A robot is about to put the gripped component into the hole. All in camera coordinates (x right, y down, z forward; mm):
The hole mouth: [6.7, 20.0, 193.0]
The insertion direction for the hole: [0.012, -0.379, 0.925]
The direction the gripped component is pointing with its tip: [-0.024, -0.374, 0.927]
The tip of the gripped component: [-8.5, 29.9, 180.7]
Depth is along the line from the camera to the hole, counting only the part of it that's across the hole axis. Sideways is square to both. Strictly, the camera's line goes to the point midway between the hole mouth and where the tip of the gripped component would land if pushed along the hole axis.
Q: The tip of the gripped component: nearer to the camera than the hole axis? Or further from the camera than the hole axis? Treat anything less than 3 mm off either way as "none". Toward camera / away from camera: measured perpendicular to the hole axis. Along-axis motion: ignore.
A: further
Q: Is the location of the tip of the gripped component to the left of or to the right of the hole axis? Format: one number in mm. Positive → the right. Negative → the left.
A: -15
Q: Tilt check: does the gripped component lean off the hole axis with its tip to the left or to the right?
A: left
